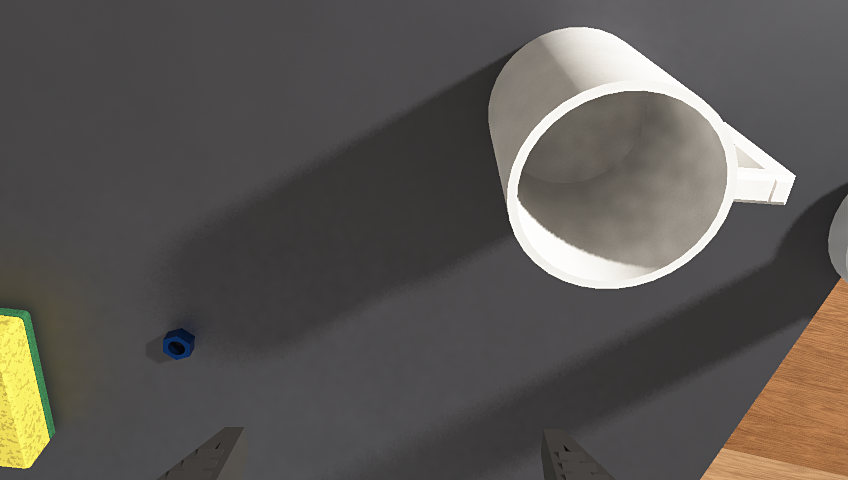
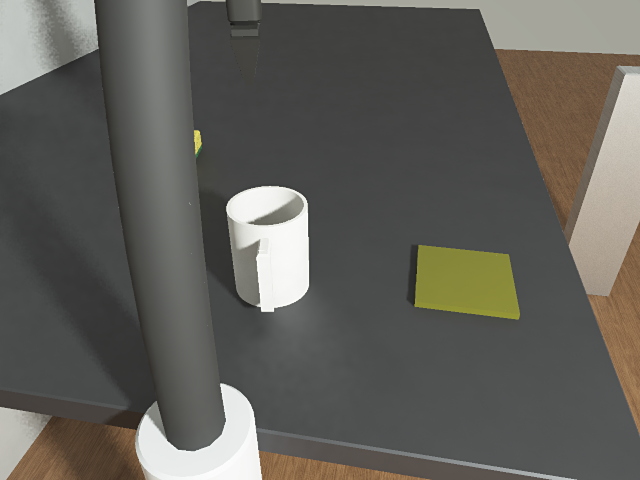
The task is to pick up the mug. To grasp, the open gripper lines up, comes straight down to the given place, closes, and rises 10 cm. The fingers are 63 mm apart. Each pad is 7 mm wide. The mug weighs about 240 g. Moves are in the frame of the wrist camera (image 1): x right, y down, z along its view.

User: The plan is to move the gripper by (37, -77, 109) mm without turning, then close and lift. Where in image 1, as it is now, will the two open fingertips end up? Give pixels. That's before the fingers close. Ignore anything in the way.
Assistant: (421, 151) and (585, 150)

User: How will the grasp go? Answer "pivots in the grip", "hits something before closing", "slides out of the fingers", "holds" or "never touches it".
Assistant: holds
